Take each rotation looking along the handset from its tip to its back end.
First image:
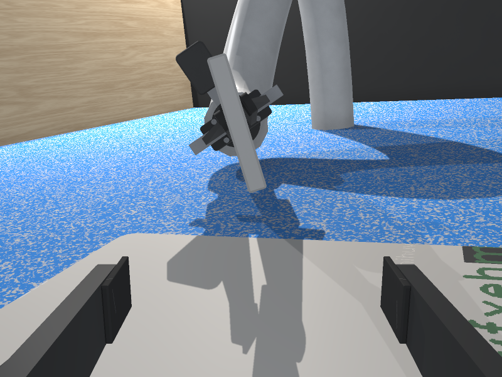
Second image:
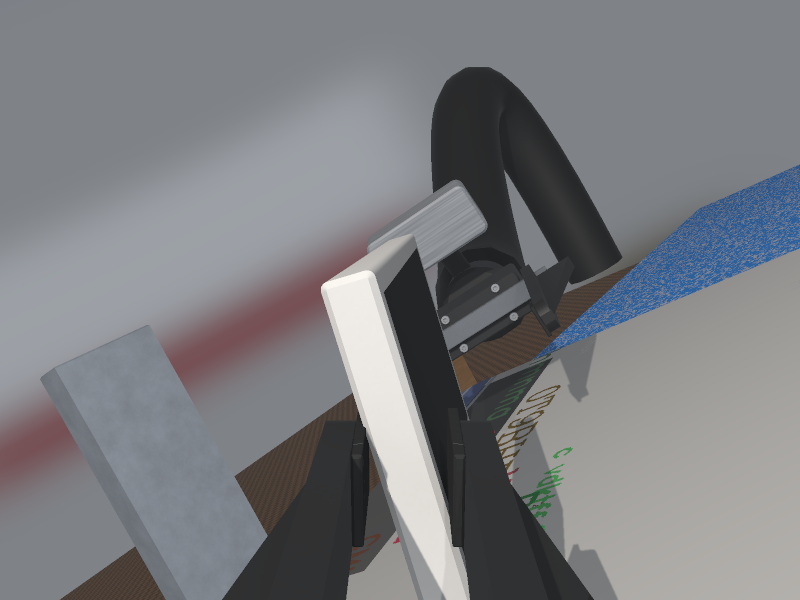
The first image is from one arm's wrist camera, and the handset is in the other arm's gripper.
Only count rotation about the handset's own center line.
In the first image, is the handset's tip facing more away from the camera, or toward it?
Toward

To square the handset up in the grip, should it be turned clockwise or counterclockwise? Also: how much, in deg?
Counterclockwise, 17 degrees
